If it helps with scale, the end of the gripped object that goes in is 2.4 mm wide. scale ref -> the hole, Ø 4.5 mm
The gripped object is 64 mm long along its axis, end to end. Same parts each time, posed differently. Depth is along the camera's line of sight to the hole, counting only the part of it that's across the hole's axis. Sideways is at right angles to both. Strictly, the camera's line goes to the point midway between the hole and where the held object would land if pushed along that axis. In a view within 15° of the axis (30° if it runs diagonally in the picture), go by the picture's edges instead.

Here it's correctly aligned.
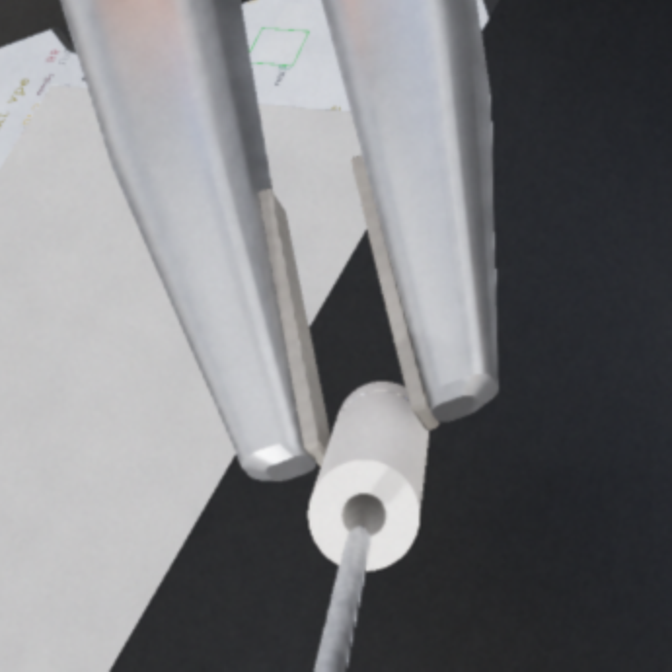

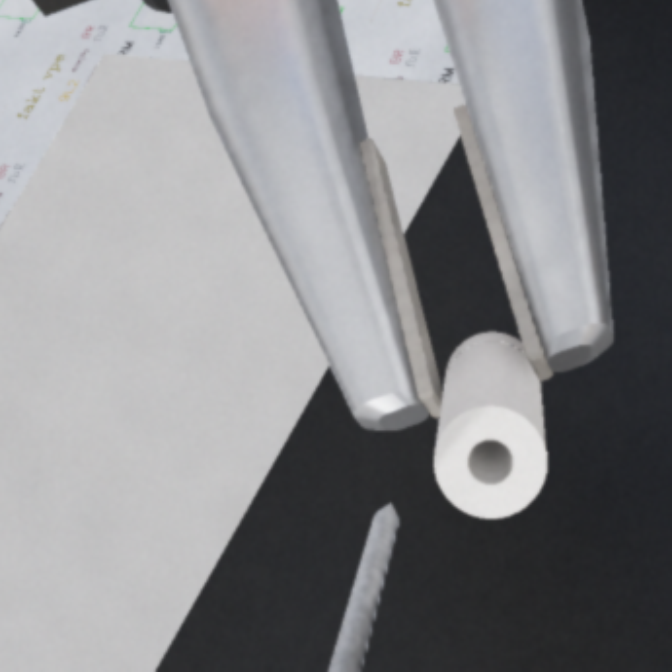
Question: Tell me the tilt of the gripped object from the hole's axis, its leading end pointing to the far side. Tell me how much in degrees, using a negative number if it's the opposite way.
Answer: -2
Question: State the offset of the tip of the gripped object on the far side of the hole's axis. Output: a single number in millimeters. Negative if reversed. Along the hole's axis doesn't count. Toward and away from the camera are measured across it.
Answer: 5
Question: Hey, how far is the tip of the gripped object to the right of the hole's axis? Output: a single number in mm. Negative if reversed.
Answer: -9
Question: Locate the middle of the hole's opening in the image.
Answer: (490, 462)

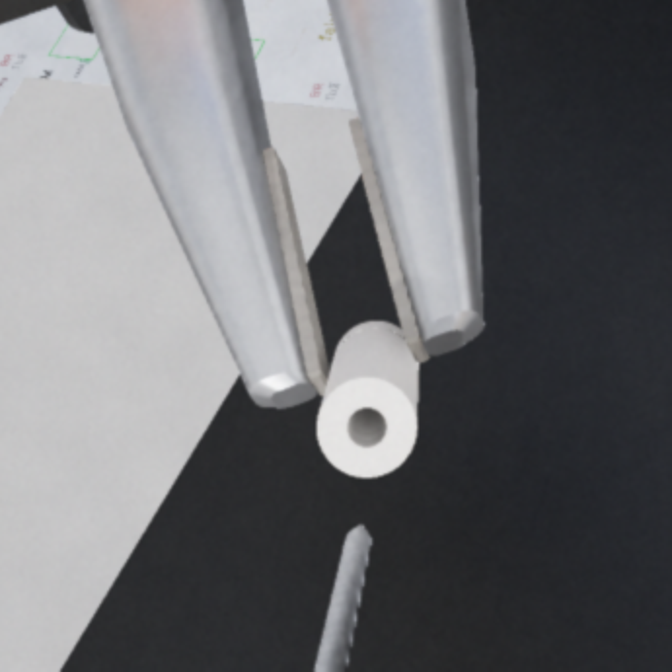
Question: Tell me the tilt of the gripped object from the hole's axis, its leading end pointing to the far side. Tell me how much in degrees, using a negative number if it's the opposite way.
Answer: -1
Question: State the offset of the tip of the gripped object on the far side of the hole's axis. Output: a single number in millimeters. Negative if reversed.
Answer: 4
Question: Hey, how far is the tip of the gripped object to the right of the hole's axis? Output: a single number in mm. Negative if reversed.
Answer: 1
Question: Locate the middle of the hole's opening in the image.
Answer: (366, 427)

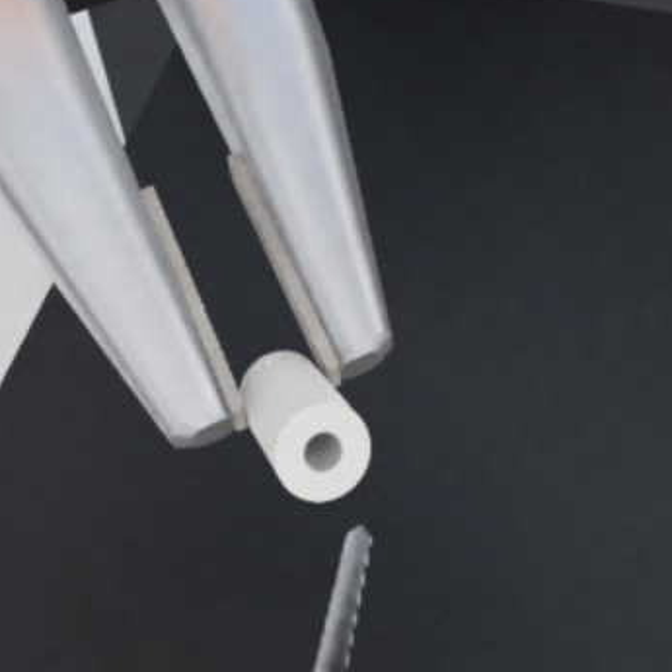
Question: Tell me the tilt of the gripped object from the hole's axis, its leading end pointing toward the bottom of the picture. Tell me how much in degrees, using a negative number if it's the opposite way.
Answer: -2
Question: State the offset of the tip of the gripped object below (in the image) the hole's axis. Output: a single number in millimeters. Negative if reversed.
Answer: 1
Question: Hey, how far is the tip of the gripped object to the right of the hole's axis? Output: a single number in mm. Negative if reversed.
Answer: -1
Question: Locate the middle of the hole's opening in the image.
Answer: (323, 452)

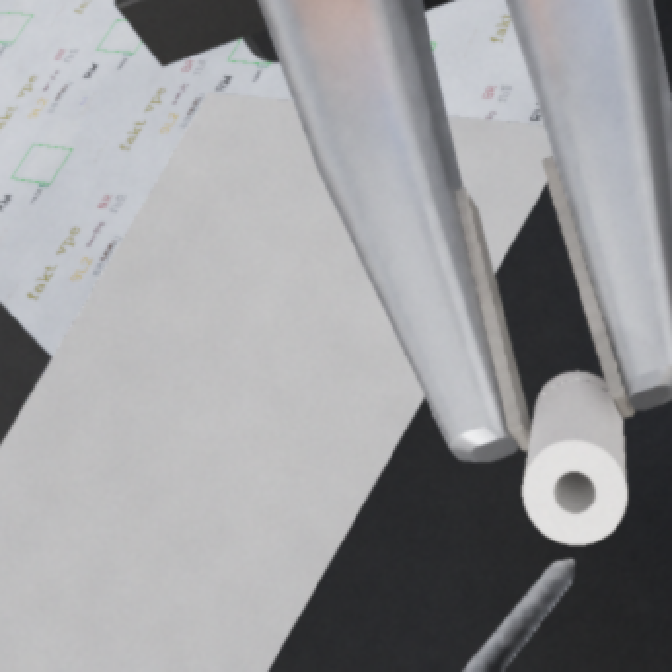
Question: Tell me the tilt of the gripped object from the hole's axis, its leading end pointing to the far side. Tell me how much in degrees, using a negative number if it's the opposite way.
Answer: 1
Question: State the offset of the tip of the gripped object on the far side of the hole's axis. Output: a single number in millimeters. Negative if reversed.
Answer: 1
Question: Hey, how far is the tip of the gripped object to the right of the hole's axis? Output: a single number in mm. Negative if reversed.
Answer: 0
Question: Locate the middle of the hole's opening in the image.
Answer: (574, 492)

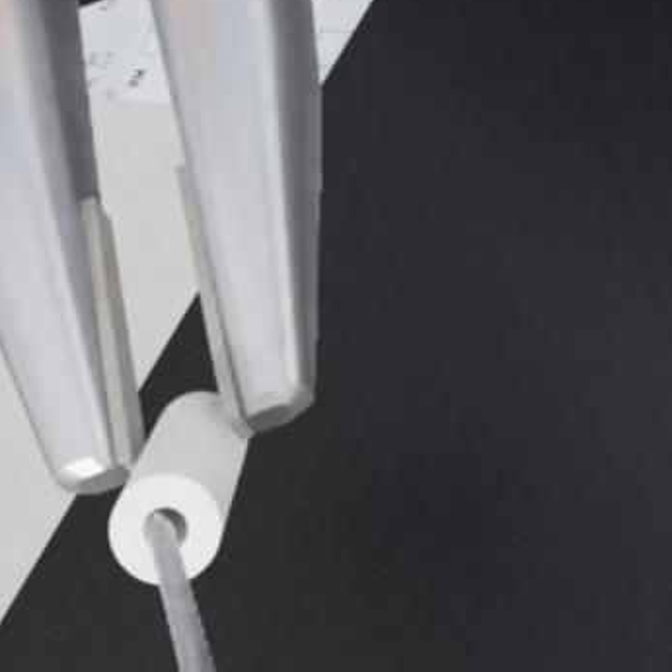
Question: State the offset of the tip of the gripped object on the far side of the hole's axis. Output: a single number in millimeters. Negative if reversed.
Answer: -3
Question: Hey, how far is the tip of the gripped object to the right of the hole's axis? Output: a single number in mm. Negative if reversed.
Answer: -1
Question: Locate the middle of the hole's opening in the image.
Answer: (165, 529)

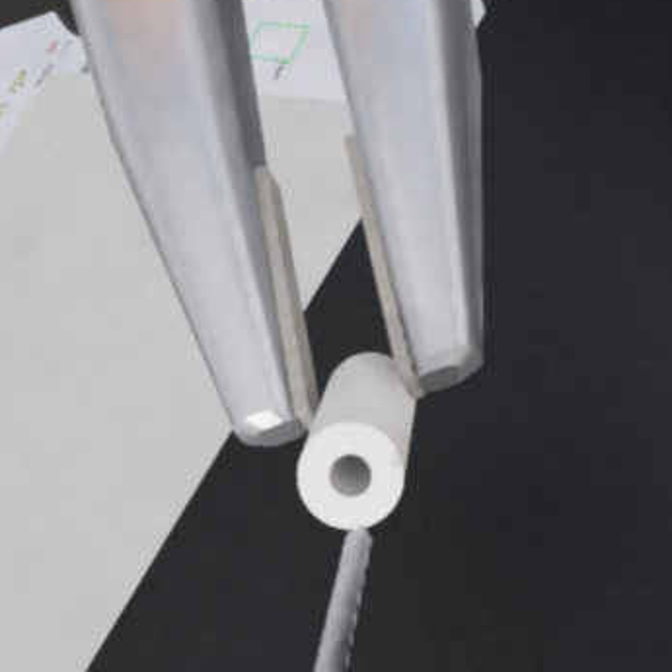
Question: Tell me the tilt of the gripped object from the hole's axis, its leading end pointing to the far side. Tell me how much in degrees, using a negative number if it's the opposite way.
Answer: 0
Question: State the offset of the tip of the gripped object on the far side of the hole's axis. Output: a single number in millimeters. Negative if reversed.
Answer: 2
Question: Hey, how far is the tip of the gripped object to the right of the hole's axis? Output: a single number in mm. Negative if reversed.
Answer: 2
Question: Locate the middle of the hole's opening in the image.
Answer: (350, 475)

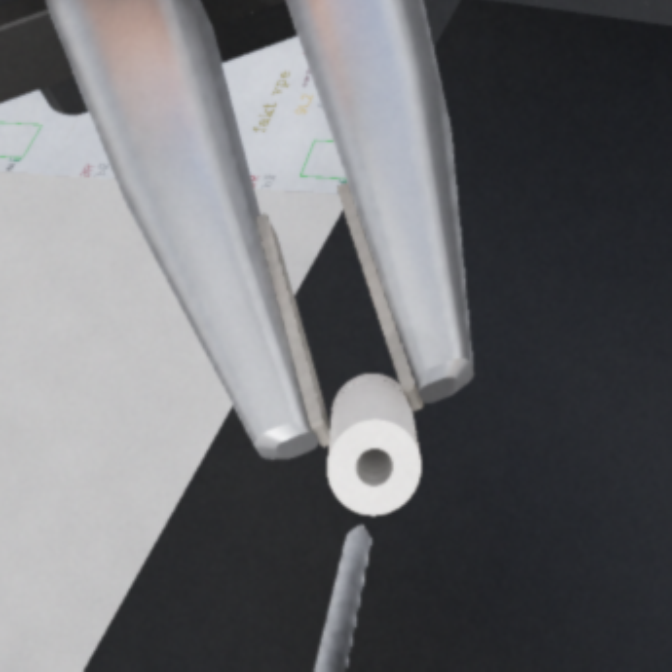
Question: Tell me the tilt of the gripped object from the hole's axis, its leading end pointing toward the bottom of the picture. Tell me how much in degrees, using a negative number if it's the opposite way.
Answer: -5
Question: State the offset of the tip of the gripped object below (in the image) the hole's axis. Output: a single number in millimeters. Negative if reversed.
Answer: -2
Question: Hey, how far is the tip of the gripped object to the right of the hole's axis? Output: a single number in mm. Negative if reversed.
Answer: -2
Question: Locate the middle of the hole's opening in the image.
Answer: (374, 467)
